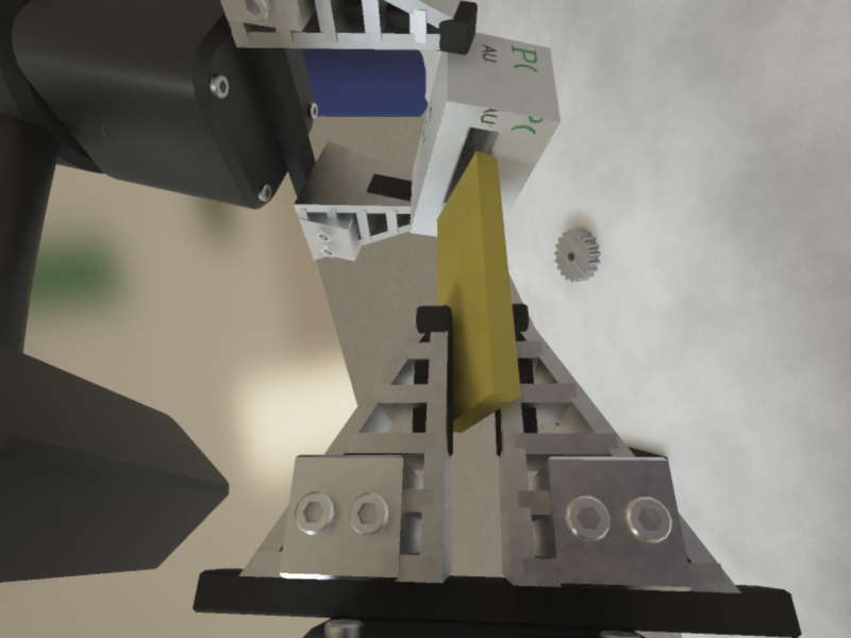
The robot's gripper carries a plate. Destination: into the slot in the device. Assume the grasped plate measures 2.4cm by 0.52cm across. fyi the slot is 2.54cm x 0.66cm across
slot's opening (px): (468, 172)
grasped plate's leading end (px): (464, 190)
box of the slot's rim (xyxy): [443, 129, 499, 207]
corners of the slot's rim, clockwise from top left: (470, 129), (499, 134), (467, 207), (443, 204)
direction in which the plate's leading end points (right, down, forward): [0.00, -0.87, 0.49]
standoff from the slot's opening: 1.9 mm
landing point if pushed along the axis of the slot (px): (464, 184)
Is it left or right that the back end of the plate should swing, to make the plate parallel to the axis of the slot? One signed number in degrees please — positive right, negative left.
-1
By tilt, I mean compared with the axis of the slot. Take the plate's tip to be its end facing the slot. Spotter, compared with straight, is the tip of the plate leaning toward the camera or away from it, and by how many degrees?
Away from the camera, 4°
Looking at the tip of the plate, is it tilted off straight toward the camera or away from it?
Away
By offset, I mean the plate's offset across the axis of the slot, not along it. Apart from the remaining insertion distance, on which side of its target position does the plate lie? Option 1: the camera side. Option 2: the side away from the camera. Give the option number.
2
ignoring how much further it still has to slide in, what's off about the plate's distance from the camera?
it's too far
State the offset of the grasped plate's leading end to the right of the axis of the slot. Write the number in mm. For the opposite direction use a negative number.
-1.1
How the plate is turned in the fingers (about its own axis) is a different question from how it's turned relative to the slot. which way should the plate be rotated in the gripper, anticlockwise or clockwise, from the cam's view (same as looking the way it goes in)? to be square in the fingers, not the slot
anticlockwise
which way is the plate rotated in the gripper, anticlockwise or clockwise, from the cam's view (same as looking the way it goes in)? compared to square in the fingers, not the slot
clockwise
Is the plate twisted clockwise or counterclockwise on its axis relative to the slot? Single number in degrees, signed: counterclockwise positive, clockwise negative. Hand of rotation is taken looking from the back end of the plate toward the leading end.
-9
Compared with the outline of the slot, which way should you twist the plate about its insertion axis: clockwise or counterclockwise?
Twist it counterclockwise.
